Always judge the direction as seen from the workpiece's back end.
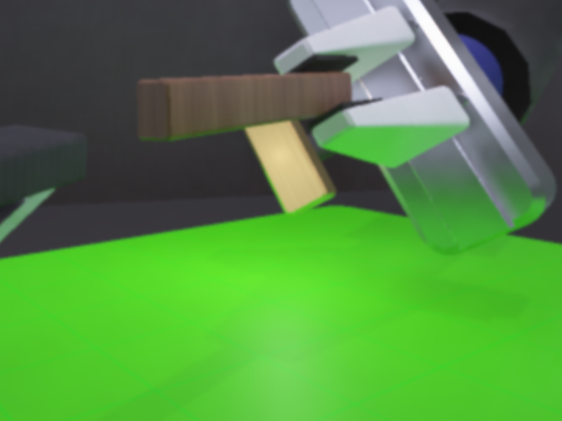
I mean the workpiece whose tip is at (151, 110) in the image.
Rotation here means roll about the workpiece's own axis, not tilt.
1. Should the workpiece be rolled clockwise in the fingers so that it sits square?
Yes

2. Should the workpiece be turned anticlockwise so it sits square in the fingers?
No

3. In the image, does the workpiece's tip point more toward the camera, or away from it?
Toward
